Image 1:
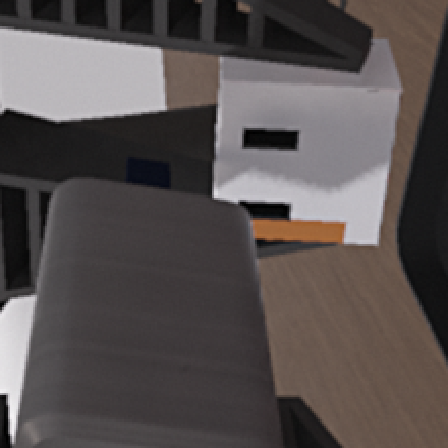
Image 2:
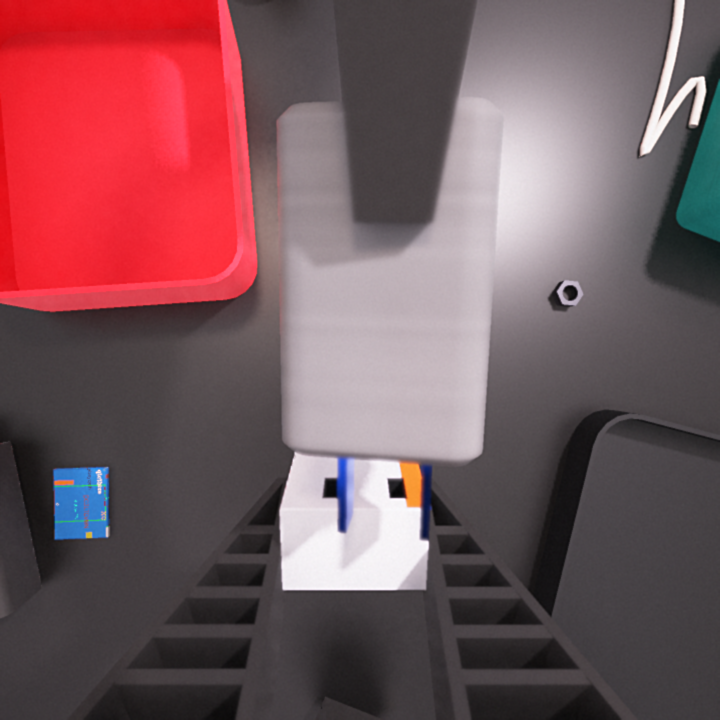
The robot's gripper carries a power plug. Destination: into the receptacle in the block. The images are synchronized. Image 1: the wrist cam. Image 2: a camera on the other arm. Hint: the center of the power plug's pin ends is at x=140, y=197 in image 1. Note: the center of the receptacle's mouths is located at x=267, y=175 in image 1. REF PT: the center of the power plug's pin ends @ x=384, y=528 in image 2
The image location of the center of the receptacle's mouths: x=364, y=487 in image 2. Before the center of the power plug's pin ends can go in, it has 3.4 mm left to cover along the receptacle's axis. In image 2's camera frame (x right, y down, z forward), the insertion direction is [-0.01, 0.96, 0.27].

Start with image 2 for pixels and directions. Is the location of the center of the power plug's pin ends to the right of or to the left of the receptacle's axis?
right
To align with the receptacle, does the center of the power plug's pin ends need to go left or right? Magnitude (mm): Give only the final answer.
3.7 mm left
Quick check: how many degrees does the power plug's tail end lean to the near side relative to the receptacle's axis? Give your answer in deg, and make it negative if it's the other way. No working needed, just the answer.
-4.1
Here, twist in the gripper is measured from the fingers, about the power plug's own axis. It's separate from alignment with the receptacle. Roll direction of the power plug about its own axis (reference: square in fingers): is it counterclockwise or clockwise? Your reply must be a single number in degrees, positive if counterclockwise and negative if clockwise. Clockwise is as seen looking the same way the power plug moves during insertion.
-9.5
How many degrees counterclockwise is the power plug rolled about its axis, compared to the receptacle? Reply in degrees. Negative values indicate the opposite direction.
-9.5
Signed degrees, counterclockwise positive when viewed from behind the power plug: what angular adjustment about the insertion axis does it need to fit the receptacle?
+9.5
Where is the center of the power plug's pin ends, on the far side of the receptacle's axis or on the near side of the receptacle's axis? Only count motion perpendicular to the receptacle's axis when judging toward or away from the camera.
near side
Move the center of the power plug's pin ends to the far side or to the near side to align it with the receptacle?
far side
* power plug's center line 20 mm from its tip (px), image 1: x=139, y=281
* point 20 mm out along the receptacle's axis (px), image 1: x=271, y=255
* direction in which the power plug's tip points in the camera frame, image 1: [-0.01, -0.51, 0.86]
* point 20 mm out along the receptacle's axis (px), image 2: x=365, y=391
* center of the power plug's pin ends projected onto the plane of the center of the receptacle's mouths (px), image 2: x=384, y=546
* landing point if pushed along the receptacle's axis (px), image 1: x=142, y=185
